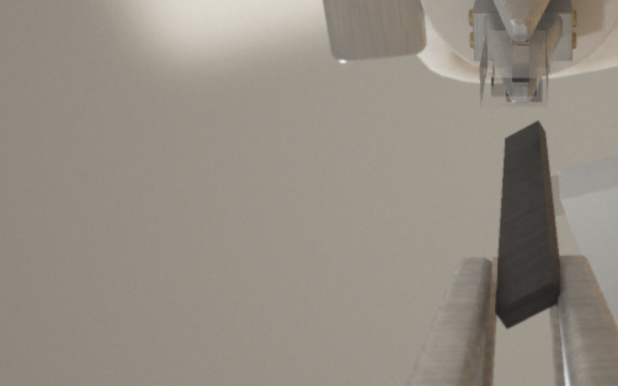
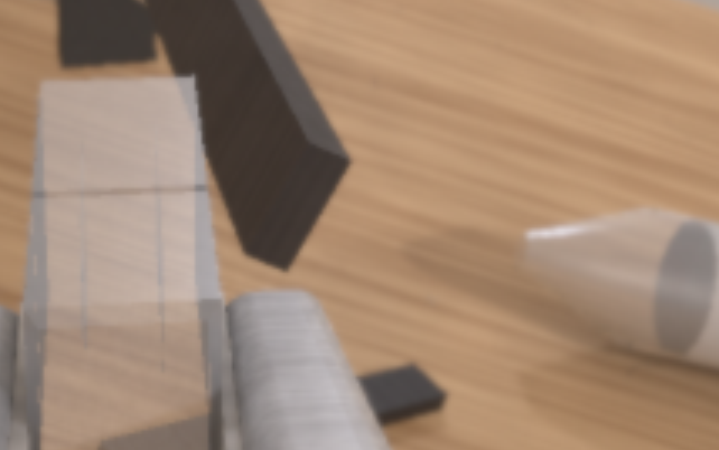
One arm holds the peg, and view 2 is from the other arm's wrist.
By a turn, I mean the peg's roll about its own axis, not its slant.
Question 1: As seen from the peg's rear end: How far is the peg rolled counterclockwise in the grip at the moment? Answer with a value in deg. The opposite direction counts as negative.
29

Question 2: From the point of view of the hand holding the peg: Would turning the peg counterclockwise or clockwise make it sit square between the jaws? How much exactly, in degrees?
clockwise, 29°

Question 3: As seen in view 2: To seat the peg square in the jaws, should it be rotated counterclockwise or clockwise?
counterclockwise

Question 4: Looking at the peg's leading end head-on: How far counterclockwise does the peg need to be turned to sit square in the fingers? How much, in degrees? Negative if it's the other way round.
29

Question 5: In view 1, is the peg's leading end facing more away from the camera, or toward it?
away
